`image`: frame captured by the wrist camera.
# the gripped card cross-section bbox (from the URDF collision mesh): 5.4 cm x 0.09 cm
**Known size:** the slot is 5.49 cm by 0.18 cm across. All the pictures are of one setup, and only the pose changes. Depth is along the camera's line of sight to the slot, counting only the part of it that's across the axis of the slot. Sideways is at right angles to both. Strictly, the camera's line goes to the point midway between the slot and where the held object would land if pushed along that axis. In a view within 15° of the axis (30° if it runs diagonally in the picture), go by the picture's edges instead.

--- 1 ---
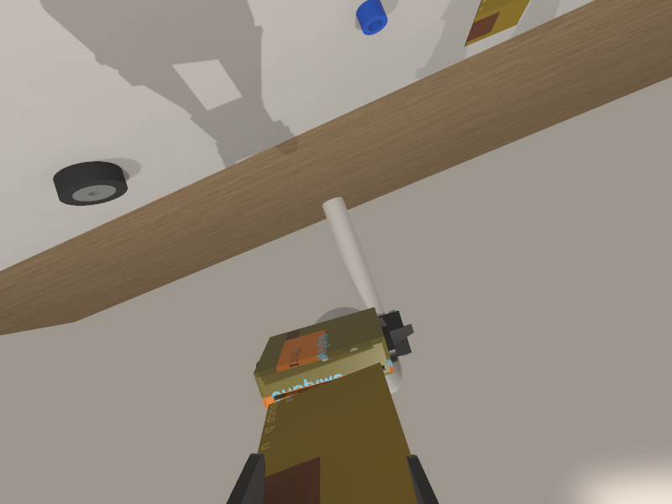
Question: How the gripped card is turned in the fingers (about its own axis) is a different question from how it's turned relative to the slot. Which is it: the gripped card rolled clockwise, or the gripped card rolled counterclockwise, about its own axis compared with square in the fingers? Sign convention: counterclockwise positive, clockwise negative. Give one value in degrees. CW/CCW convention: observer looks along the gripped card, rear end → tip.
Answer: 22
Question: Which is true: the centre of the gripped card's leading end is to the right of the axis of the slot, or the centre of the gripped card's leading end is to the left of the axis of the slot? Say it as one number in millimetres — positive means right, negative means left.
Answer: -1.9
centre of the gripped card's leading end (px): (324, 384)

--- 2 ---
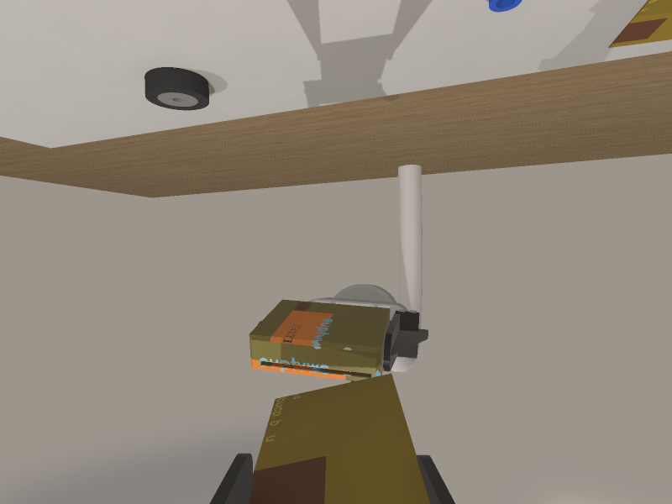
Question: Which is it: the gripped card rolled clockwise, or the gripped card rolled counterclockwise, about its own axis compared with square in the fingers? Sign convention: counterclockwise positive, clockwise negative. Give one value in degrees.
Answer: 14
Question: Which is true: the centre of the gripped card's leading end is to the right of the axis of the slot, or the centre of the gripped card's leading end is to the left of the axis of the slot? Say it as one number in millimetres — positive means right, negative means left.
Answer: 11.3
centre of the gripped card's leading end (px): (333, 386)

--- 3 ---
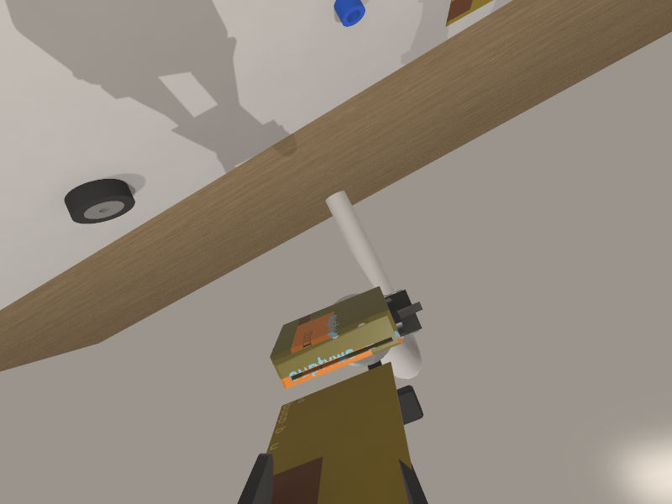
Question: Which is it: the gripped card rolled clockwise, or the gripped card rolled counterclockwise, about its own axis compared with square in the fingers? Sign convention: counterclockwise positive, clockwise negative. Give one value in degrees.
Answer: 25
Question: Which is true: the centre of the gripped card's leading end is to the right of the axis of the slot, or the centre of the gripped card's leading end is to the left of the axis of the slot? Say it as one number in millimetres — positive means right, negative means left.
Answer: -2.6
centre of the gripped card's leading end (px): (335, 384)

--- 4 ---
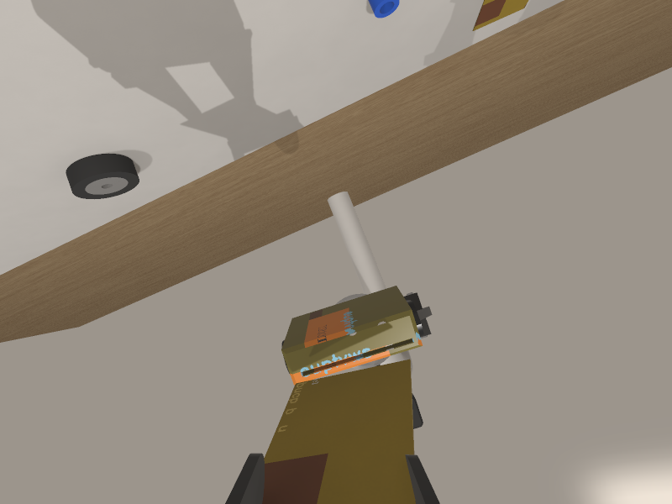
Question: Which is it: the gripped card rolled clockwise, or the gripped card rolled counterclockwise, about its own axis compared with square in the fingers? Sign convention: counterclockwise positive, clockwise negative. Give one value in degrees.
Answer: 20
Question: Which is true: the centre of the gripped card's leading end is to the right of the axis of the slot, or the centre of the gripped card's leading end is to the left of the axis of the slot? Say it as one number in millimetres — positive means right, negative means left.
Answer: -3.4
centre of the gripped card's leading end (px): (351, 372)

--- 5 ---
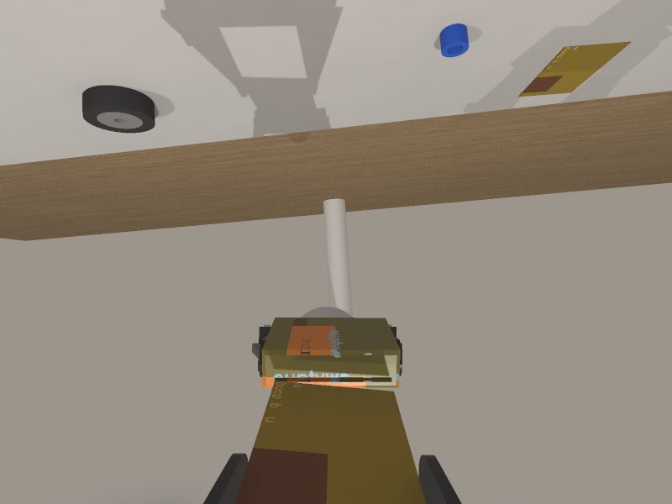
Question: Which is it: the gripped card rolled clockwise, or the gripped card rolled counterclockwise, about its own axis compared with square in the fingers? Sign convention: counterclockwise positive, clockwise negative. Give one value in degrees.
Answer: -5
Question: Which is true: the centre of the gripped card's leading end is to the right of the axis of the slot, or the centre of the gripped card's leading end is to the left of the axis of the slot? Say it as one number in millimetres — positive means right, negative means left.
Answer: 0.3
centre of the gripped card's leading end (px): (334, 386)

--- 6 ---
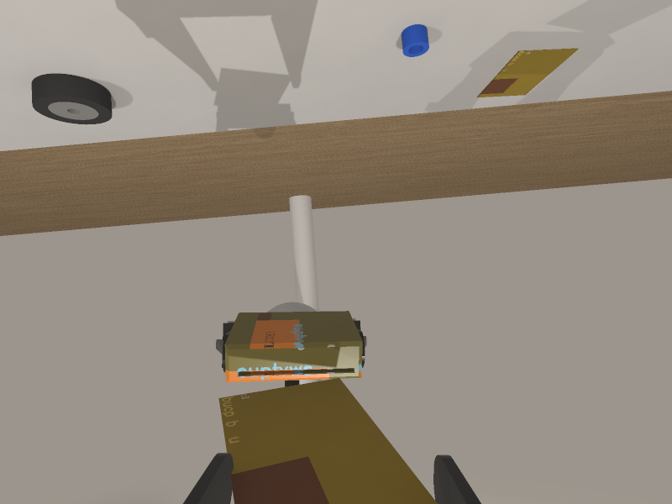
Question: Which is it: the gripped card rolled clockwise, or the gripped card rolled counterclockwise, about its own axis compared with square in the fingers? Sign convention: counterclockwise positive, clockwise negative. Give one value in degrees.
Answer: 0
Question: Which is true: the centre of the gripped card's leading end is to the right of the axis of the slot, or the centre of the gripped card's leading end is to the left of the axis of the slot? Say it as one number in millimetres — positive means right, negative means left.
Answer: -6.7
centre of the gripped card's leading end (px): (282, 388)

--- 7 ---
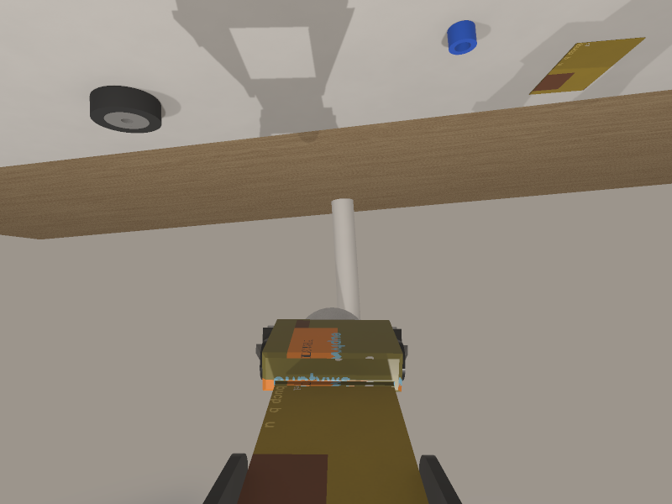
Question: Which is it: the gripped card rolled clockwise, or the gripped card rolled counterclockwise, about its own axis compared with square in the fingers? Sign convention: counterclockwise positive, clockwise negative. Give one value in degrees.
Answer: 0
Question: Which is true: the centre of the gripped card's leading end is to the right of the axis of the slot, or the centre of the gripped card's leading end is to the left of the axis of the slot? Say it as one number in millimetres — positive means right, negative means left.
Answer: 0.0
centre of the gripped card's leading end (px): (334, 386)

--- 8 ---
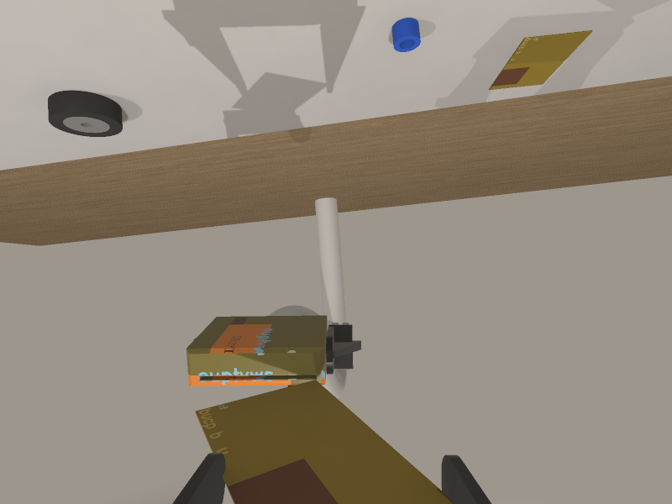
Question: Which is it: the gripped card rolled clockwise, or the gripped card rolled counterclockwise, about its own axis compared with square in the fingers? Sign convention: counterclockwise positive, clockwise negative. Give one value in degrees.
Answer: 0
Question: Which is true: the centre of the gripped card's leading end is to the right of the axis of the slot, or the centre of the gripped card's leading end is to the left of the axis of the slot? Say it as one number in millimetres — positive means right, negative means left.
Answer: 3.7
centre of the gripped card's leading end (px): (260, 394)
